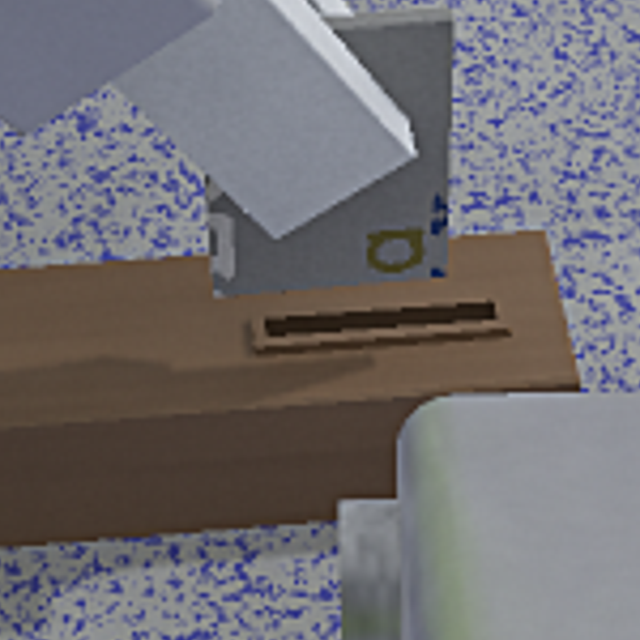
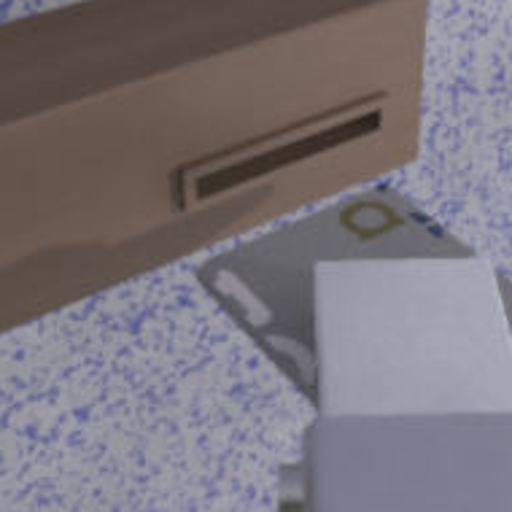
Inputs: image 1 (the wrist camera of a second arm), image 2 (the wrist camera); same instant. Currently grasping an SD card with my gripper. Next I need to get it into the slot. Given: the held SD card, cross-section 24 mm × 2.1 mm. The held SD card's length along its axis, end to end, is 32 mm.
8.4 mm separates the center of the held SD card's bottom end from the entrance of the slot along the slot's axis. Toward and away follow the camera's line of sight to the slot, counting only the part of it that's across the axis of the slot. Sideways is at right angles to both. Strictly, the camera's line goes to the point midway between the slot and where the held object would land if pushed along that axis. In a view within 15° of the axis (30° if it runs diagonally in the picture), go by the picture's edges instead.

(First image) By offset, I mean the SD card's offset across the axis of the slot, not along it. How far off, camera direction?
3 mm too close to the camera.
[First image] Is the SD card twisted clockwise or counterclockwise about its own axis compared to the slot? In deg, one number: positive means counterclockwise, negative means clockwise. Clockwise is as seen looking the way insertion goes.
1
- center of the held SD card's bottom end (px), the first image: (329, 281)
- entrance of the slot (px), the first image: (380, 319)
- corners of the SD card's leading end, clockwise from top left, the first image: (212, 284), (443, 264), (446, 278), (214, 298)
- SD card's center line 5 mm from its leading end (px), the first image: (328, 244)
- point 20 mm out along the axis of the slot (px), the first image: (381, 172)
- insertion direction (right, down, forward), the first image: [-0.01, 0.62, 0.79]
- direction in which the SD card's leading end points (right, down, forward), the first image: [-0.01, 0.61, 0.79]
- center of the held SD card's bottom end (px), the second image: (293, 228)
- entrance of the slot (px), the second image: (292, 152)
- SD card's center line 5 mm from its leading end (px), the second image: (321, 253)
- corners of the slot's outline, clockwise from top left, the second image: (195, 179), (381, 108), (380, 129), (196, 201)
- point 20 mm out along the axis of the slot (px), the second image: (406, 246)
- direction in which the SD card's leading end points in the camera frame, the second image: [-0.57, -0.41, 0.72]
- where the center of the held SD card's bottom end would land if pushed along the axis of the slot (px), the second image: (250, 189)
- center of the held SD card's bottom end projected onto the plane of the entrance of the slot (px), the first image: (330, 340)
